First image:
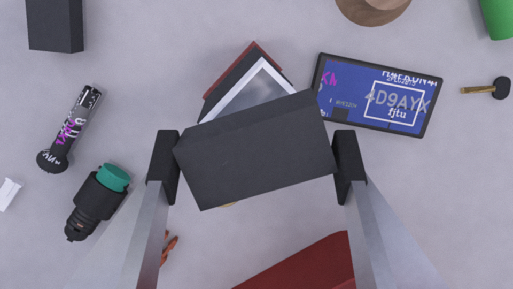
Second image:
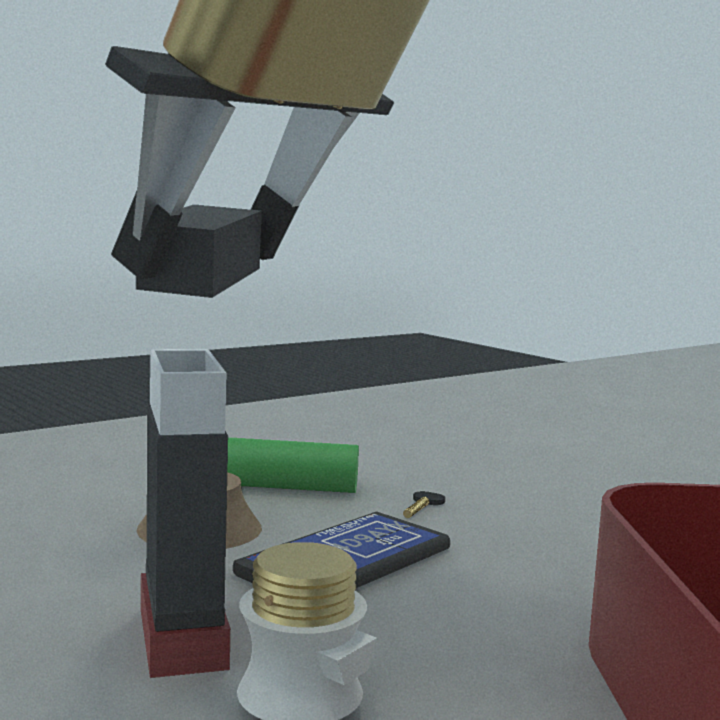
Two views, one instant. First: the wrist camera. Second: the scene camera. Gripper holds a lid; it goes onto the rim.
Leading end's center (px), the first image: [257, 138]
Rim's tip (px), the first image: [245, 113]
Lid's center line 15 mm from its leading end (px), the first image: [256, 153]
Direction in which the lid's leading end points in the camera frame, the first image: [0.03, -0.38, 0.92]
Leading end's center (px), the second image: [201, 279]
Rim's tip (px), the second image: [186, 360]
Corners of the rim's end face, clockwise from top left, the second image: [150, 349], [208, 349], [226, 373], [160, 373]
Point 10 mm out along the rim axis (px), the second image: [186, 332]
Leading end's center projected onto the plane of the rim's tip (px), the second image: [200, 360]
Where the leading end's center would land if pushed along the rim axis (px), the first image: [253, 120]

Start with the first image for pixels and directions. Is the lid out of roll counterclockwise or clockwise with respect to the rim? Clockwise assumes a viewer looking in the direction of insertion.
Clockwise

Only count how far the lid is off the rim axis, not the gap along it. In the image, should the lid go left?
Yes

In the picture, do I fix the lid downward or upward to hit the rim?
Fix it upward in the picture.

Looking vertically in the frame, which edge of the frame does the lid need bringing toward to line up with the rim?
The top edge

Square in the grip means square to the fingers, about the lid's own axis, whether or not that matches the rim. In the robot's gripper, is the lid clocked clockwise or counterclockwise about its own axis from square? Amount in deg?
19° counterclockwise

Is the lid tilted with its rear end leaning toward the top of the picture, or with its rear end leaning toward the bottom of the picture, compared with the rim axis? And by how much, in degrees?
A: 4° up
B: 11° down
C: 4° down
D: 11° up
C

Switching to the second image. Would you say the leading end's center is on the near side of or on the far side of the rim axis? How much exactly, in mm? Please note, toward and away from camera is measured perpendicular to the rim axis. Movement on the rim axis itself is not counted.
1 mm to the far side

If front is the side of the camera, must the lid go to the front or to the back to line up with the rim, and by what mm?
To the front, 1 mm.
